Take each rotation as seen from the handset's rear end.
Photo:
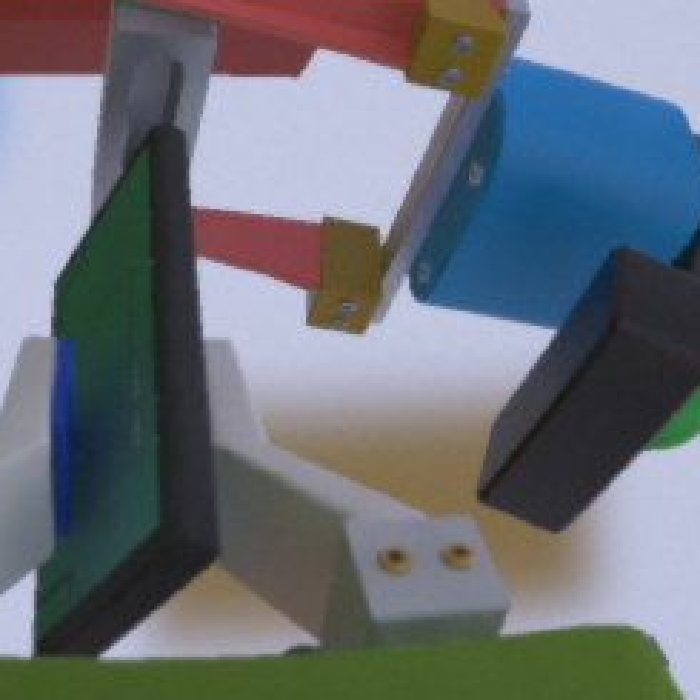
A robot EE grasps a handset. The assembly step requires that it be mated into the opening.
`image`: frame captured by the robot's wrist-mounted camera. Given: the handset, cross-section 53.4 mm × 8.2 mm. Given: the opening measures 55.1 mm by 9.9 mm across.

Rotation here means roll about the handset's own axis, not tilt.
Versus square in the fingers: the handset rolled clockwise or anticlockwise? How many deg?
25.5° clockwise

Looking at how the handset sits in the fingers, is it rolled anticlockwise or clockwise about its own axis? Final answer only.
clockwise
